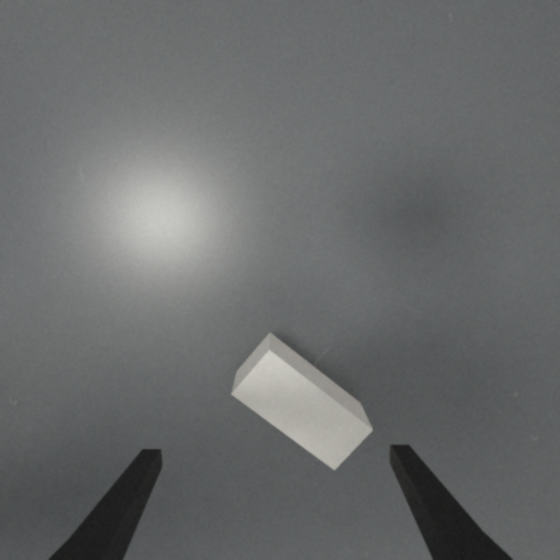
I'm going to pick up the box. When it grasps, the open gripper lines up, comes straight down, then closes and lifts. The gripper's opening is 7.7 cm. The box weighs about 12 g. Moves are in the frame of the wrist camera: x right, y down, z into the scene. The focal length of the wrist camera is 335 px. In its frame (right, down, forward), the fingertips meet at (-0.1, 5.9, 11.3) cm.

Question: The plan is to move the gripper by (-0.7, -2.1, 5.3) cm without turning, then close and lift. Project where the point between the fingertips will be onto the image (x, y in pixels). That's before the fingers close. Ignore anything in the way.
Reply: (263, 355)

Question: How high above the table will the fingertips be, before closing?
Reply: 1.5 cm

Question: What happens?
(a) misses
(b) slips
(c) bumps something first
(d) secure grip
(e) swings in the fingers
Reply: b
